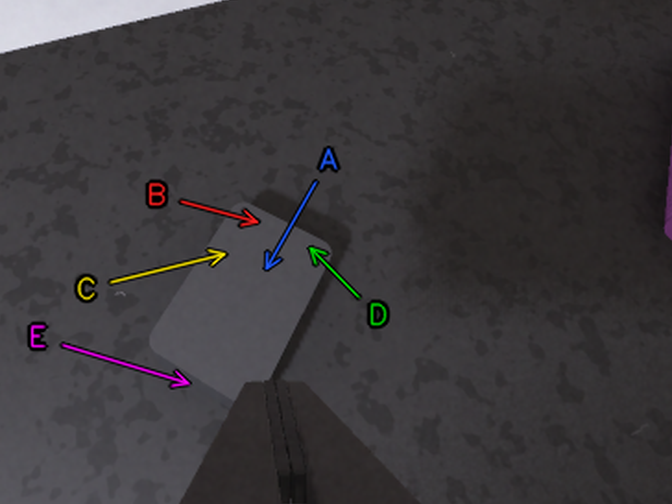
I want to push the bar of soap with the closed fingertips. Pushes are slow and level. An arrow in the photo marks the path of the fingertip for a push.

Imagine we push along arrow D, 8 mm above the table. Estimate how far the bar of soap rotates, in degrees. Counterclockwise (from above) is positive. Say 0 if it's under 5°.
18
